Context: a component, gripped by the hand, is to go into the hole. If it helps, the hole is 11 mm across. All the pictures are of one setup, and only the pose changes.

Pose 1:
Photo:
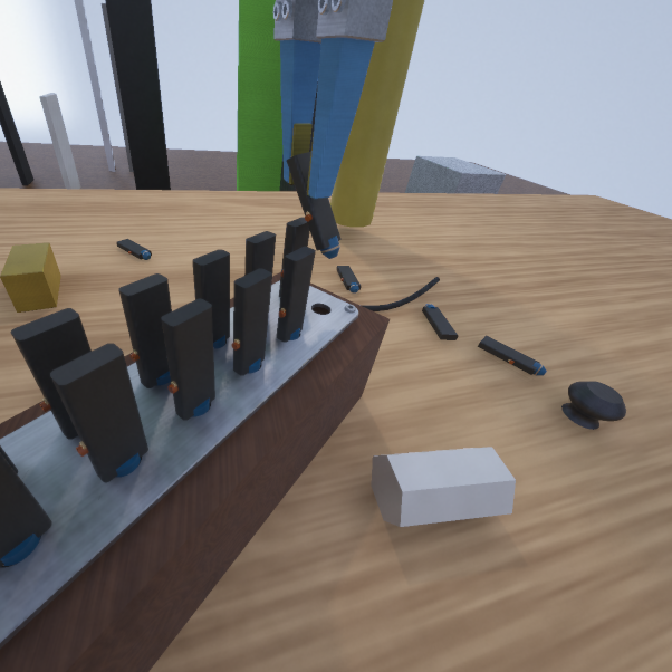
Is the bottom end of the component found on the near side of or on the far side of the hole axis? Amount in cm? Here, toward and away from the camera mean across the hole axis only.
Far side, 0.19 cm
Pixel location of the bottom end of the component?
[333, 257]
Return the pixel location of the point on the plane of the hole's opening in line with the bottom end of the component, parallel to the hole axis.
[322, 307]

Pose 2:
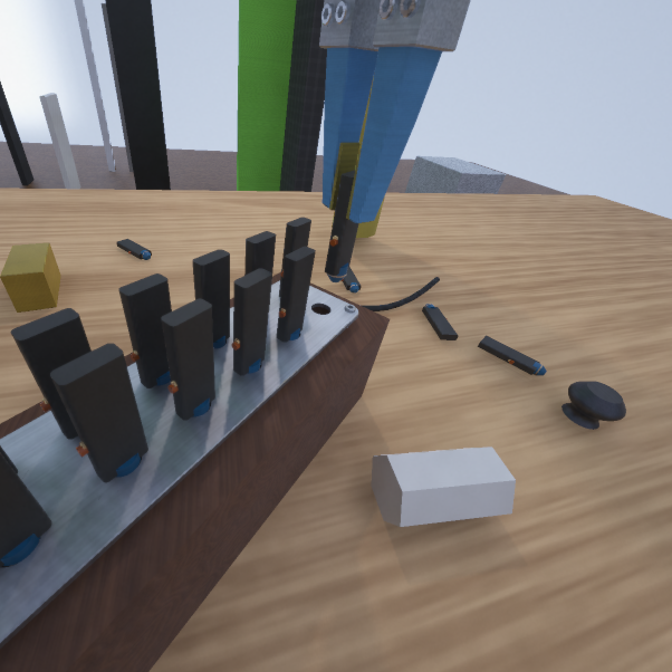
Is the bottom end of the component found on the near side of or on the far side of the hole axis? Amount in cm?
Near side, 0.75 cm
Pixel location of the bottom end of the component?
[334, 280]
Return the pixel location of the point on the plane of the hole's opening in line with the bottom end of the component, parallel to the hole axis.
[326, 318]

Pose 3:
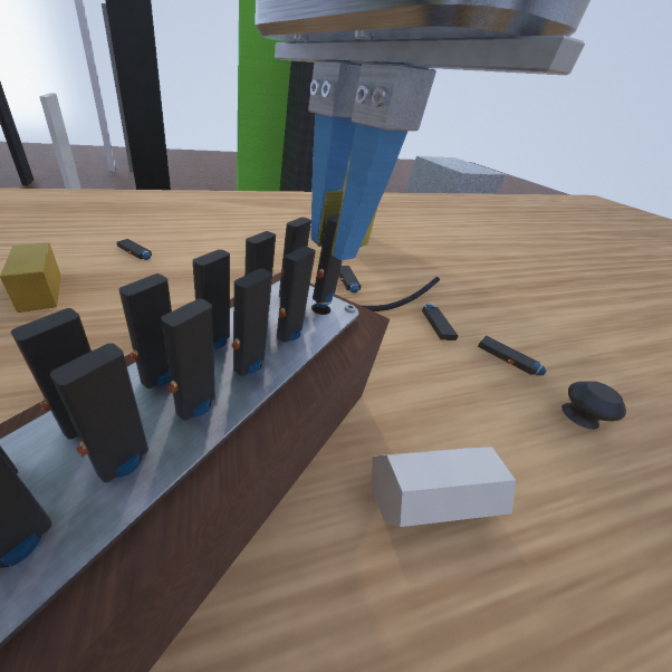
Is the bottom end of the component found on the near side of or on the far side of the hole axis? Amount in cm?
0.00 cm
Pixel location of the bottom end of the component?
[321, 305]
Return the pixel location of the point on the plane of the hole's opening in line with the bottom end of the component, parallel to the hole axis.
[321, 308]

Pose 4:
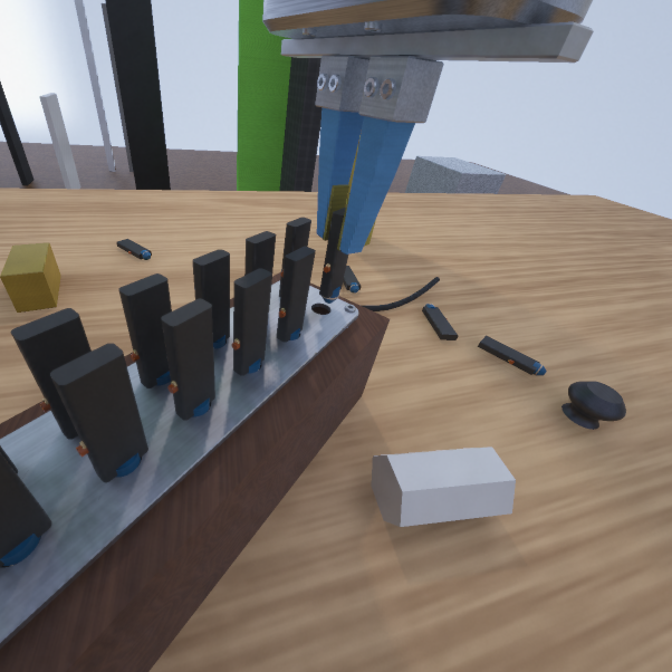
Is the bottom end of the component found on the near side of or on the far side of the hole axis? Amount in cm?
Far side, 0.22 cm
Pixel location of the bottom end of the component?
[328, 301]
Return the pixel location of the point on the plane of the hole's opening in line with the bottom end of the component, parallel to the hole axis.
[327, 307]

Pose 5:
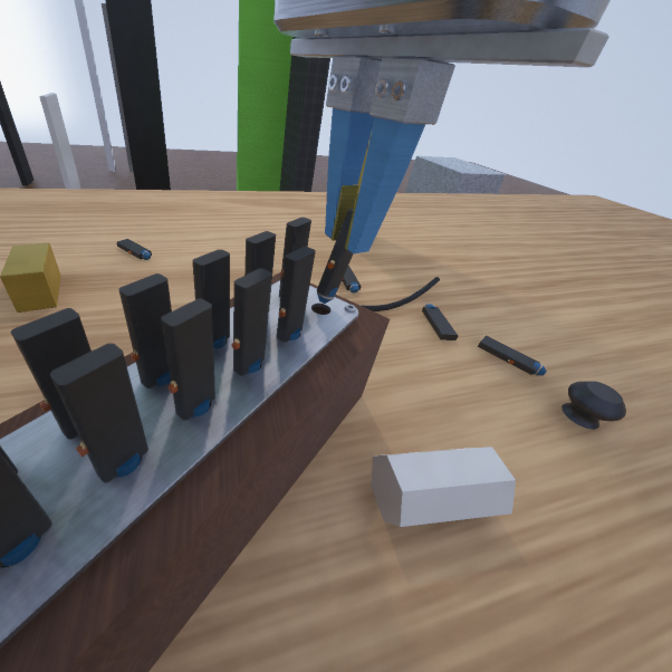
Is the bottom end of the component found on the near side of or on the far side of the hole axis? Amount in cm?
0.00 cm
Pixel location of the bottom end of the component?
[322, 301]
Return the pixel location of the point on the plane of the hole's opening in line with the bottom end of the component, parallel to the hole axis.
[321, 308]

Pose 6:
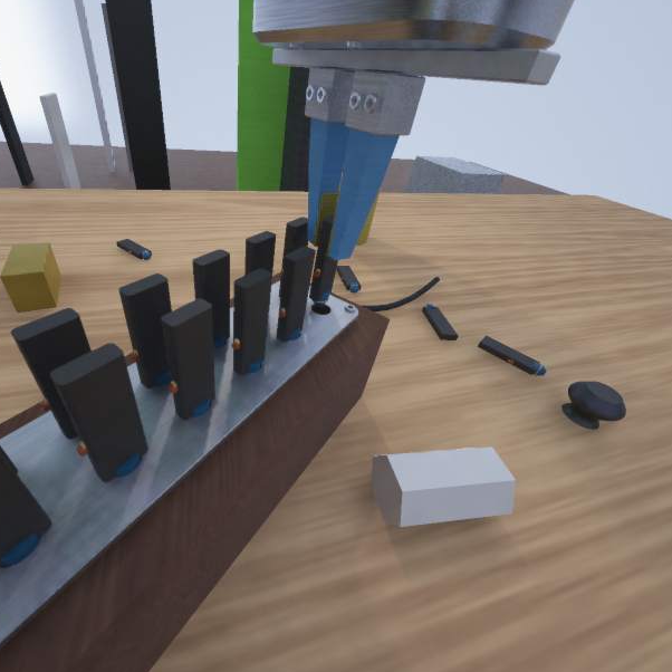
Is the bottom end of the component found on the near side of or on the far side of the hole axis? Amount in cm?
Far side, 0.39 cm
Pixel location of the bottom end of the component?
[318, 304]
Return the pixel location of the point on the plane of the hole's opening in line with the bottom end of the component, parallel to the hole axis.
[318, 304]

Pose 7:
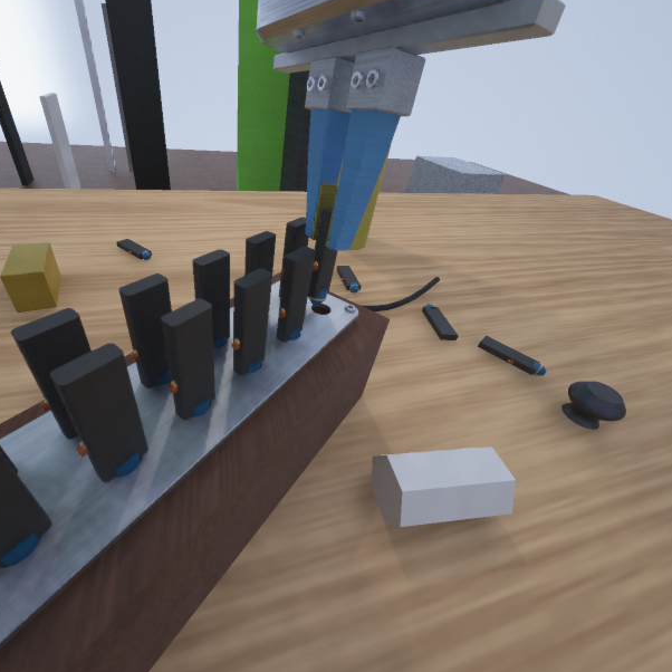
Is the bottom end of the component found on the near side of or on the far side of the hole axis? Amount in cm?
Near side, 0.31 cm
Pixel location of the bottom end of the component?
[315, 303]
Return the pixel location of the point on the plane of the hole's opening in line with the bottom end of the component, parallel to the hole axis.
[314, 310]

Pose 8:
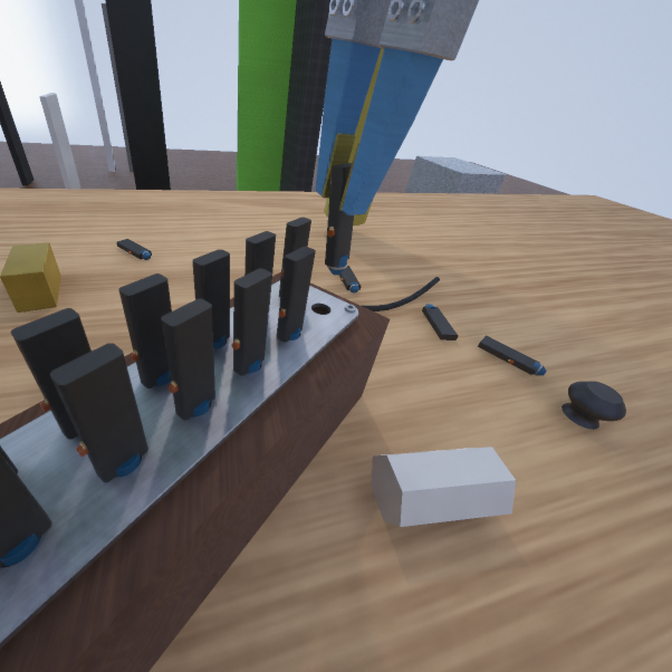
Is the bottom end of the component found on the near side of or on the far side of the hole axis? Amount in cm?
Near side, 0.28 cm
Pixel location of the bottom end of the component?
[336, 273]
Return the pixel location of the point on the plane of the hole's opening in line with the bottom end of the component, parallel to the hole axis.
[327, 313]
